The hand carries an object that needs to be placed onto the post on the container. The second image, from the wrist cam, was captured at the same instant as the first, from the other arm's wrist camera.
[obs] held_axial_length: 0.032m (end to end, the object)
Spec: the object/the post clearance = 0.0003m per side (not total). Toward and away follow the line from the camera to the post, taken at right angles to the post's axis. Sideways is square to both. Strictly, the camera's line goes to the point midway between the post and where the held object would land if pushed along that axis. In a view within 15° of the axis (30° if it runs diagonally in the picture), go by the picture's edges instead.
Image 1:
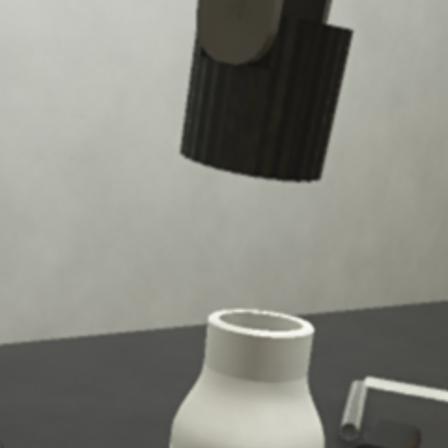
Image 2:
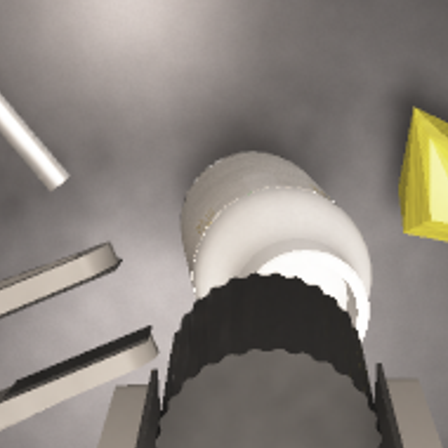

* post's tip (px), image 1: (261, 321)
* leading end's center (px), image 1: (250, 164)
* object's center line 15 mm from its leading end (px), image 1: (262, 97)
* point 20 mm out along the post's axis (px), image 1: (269, 246)
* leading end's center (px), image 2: (266, 362)
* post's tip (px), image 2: (304, 315)
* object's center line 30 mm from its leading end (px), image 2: (268, 445)
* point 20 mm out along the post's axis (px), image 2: (320, 343)
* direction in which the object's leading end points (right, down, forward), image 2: [-0.02, -0.38, 0.93]
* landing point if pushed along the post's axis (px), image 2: (243, 303)
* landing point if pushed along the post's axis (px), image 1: (233, 327)

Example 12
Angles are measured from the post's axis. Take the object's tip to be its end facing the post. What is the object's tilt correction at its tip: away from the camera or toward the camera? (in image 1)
The tip needs 8° toward the camera.

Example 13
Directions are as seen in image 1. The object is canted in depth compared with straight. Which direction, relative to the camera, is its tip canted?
Away from the camera

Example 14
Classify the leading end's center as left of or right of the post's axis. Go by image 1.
left

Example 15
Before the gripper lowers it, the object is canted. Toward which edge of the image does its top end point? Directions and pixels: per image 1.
Right

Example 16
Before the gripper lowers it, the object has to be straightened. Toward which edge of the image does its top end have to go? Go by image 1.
Left

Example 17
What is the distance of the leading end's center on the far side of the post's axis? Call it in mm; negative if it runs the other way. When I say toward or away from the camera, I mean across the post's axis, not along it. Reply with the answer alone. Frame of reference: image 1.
-11.5

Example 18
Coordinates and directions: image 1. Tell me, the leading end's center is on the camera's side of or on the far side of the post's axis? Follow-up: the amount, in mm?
camera's side, 11.5 mm

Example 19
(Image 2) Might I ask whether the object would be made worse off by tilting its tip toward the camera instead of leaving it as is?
Yes

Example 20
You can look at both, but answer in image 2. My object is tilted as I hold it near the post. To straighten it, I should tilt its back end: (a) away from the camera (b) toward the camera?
b
